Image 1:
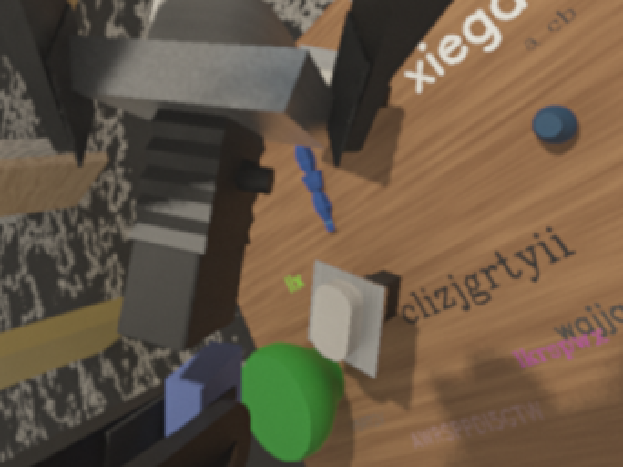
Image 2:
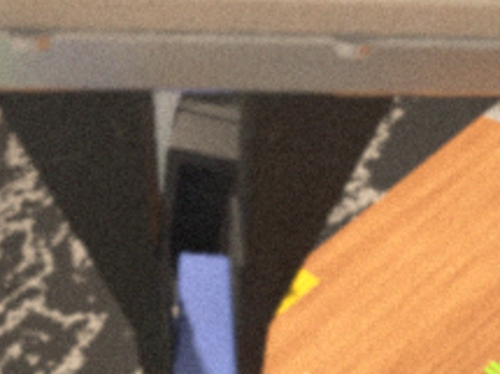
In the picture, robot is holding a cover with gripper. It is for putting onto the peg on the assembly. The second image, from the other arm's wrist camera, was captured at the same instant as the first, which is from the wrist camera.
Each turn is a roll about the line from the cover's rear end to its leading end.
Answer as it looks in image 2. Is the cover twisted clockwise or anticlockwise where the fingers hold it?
anticlockwise
